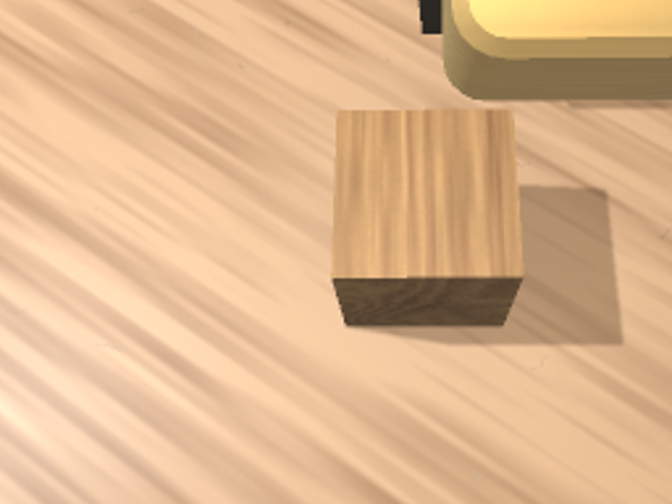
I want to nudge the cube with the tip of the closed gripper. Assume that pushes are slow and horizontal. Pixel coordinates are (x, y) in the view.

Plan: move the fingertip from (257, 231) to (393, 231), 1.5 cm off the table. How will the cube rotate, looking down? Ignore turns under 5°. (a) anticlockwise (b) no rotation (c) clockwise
b

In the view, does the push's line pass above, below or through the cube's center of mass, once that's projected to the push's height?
Through it

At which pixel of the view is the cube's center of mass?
(424, 224)

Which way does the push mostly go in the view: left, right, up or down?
right
